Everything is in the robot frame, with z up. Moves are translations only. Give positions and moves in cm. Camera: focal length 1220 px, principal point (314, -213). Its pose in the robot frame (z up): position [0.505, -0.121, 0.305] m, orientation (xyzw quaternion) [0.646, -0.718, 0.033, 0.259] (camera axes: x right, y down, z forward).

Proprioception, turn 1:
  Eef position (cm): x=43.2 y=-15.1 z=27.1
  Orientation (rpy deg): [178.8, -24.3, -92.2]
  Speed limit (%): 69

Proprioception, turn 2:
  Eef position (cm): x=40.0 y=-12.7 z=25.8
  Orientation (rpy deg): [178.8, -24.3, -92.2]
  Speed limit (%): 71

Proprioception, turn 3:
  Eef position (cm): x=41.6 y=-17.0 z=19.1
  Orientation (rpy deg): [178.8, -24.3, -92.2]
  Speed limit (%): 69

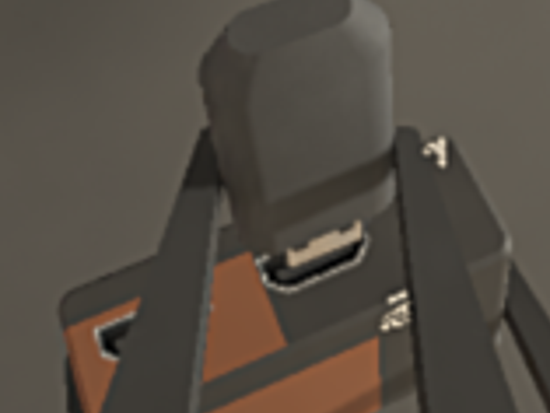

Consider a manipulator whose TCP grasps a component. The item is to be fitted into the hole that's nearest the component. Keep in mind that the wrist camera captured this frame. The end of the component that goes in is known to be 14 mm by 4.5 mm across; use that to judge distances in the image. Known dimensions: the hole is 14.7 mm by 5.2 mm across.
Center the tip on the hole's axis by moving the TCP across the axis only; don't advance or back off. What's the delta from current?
x=0.1 y=0.0 z=-0.3
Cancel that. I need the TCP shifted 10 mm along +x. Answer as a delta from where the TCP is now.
x=1.0 y=0.0 z=0.0
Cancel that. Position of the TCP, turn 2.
x=40.0 y=-12.7 z=25.8
